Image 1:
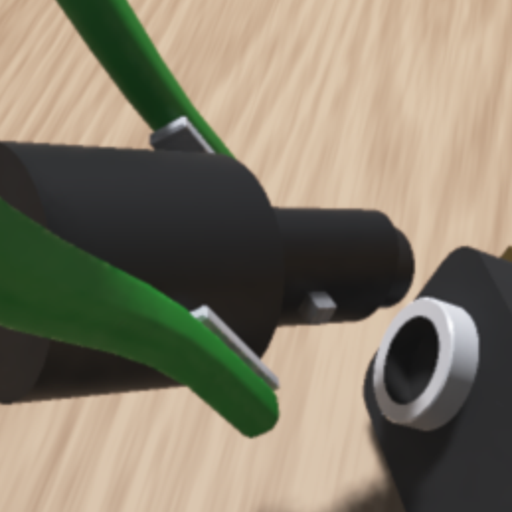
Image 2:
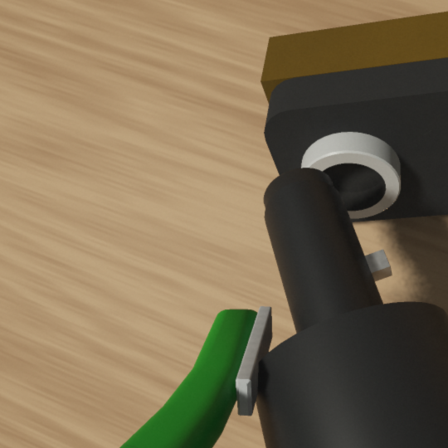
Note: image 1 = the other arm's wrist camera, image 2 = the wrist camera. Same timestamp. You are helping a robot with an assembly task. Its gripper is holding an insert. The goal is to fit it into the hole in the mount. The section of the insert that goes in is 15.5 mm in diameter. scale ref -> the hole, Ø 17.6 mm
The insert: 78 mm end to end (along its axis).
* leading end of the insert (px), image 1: (386, 266)
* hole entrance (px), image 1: (410, 360)
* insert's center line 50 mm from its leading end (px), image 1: (158, 271)
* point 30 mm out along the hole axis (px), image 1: (277, 321)
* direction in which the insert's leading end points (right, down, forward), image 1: [0.75, -0.12, 0.65]
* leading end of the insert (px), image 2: (297, 191)
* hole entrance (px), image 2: (350, 188)
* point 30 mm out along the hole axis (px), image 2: (345, 294)
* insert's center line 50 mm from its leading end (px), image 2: (371, 412)
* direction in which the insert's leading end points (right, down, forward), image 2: [-0.29, -0.81, 0.51]
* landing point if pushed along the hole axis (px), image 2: (301, 155)
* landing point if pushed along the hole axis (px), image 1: (432, 281)

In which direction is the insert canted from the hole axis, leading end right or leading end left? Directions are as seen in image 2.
left

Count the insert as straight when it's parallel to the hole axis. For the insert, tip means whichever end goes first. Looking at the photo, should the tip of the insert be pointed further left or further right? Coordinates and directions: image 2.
It should be pointed further right.

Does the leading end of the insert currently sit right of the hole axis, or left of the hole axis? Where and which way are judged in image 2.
left

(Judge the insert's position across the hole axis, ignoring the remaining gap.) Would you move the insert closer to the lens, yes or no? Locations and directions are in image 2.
No

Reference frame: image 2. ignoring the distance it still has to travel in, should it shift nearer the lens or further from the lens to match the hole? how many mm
further from the lens, 9.8 mm
